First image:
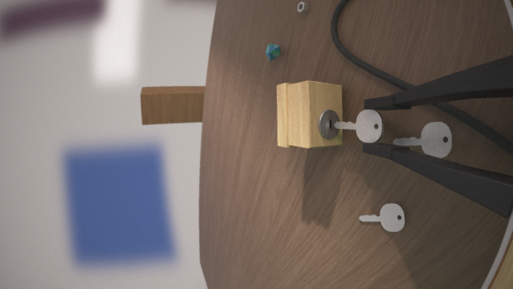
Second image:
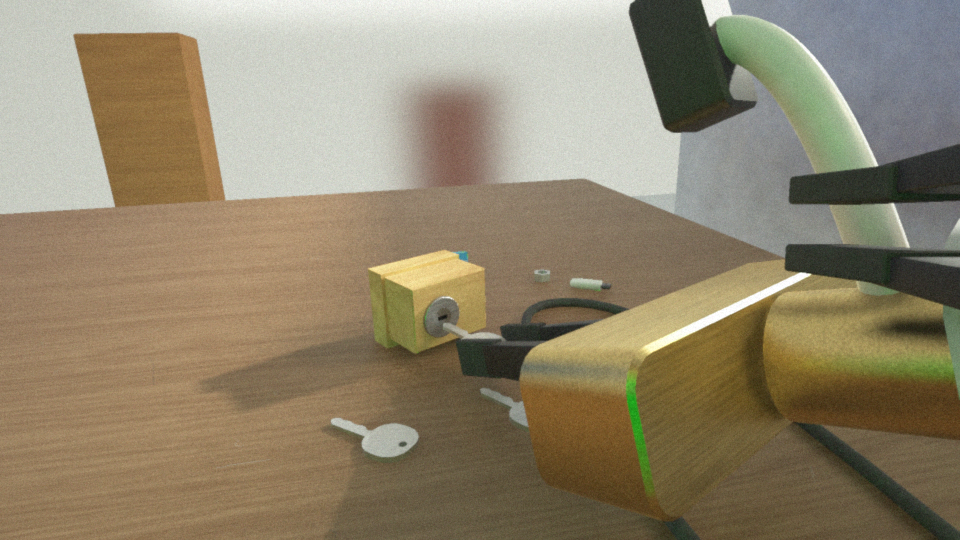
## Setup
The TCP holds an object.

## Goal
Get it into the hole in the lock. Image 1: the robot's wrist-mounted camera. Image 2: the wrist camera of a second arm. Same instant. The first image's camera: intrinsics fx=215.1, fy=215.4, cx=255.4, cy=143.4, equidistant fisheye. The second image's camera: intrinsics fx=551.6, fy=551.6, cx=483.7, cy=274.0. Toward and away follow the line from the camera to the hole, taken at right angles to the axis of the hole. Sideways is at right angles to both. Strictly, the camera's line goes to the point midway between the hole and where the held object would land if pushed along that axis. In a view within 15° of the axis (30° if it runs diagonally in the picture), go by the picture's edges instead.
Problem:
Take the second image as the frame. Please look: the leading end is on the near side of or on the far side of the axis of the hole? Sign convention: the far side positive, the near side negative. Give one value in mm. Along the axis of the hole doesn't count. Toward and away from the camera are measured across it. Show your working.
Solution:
The second image: leading end at (444, 324), hole at (442, 317)
The first image: leading end at (335, 124), hole at (330, 124)
Let g be the gap along the axis, d the offset away from the second image's camera, and s the offset downward in the second image
s ≈ 3.5 mm
In the second image it looks 2.6 mm out along the axis: 0.65 g + 0.76 d - 0.01 s = 2.6
In the first image it looks 0.2 mm across the axis (down is positive): -0.81 d + 0.58 s = 0.2
Solving: g = 1.4 mm, d = 2.3 mm
Answer: 2.3

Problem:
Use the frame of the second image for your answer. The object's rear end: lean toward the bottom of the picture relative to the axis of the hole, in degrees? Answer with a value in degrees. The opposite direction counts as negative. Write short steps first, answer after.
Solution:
Leading end at (444, 324)
20 mm back along its center line: (464, 335)
If it were straight, that would be at (464, 335)
The difference has a component of 0.0 px toward the top of the picture
At about 1.77 px/mm, that's 0.0 / 1.77 = 0.0 mm
Its rear end leans asin(0.0 / 20) = 0° that way
Answer: 0
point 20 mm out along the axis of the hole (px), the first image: (348, 125)
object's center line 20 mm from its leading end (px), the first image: (352, 125)
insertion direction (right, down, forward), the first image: [-0.42, -0.09, 0.90]
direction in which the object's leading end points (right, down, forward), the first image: [-0.42, -0.09, 0.90]
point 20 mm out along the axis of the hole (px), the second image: (463, 327)
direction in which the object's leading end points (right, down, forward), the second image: [-0.64, -0.23, 0.73]
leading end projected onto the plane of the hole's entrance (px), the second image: (442, 324)
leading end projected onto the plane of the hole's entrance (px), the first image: (333, 124)

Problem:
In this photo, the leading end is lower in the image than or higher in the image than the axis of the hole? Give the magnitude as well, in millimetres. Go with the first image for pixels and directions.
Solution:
0.2 mm lower
